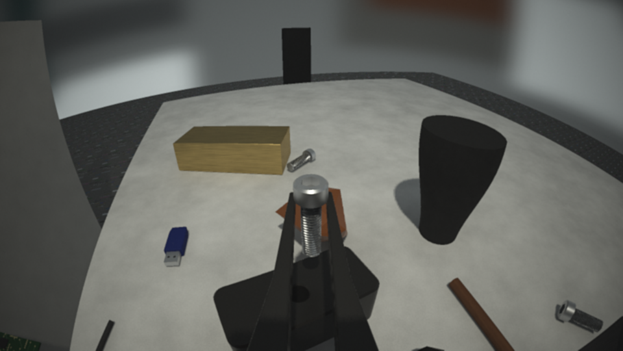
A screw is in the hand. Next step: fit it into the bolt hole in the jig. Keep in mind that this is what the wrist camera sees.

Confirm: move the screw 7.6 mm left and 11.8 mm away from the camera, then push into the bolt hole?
No. That move goes the wrong way. Shift the screw 7.6 mm left and 11.8 mm toward the camera. Then slide it straight in.
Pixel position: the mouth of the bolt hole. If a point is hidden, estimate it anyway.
(298, 292)
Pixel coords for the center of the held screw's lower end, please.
(311, 250)
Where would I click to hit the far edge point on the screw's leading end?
(311, 244)
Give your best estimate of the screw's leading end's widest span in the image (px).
18 px
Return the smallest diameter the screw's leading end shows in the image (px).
13 px
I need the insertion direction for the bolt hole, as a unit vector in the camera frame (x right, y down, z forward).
[0.01, 0.86, 0.50]
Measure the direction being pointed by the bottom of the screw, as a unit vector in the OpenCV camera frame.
[0.01, 0.86, 0.50]
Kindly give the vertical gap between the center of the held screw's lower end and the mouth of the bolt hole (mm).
20.8 mm
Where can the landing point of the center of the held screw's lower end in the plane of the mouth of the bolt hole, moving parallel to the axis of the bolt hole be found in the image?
(311, 275)
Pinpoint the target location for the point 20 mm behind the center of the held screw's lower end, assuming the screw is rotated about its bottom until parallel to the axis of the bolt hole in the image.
(311, 221)
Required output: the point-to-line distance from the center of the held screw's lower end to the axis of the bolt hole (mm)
14.1 mm
